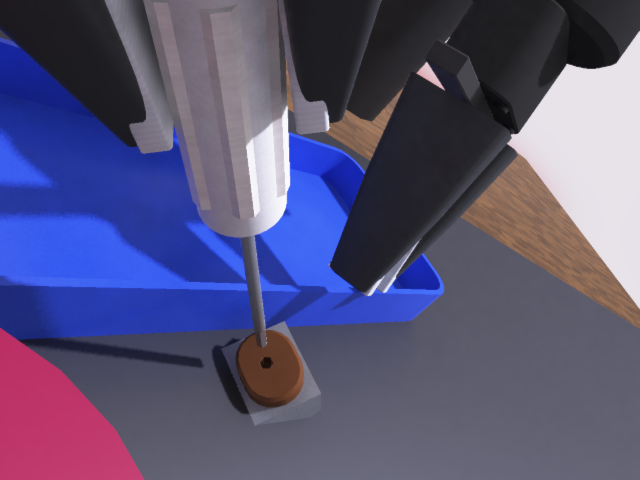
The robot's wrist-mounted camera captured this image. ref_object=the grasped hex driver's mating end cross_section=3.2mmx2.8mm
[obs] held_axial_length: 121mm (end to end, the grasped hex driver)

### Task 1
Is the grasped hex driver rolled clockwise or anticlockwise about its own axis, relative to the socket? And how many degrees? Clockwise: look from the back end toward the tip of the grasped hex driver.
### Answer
clockwise, 20°
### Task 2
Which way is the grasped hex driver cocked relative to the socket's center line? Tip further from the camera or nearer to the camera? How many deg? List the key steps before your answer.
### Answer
If it were straight, the grasped hex driver would be seen about 24° from end-on
It's seen about 25° from end-on
Its back end leans 25 - 24 = 1° further from the camera, so its tip points nearer to the camera
Final answer: nearer, 1°
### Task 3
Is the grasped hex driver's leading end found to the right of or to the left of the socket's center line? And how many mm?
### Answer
left, 0.2 mm
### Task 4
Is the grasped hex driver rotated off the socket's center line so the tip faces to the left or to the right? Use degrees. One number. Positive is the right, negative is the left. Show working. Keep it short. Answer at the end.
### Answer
Tip at (261, 343)
50 mm back along its center line: (248, 246)
If it were straight, that would be at (245, 248)
The difference has a component of 3.3 px to the right
At about 4.64 px/mm, that's 3.3 / 4.64 = 0.7 mm
Its back end leans asin(0.7 / 50) = 1° that way, so its tip points to the left
Final answer: -1
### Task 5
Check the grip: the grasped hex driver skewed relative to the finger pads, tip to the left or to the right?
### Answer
left
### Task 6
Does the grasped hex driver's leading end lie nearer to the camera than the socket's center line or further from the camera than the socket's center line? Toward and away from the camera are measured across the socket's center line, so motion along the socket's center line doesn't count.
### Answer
further
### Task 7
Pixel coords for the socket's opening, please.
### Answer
(266, 362)
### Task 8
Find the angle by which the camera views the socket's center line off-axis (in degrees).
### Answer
22°
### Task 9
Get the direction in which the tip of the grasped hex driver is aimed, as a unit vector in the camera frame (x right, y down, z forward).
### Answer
[-0.02, 0.57, 0.82]
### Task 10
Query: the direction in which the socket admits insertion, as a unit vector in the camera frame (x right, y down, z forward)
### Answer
[-0.01, 0.55, 0.83]
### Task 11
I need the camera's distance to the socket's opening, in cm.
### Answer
18.4 cm
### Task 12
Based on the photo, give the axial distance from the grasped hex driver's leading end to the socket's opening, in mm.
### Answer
5.8 mm
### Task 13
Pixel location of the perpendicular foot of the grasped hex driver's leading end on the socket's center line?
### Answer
(264, 354)
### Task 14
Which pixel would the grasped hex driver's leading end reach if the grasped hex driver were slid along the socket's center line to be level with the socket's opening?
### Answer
(263, 351)
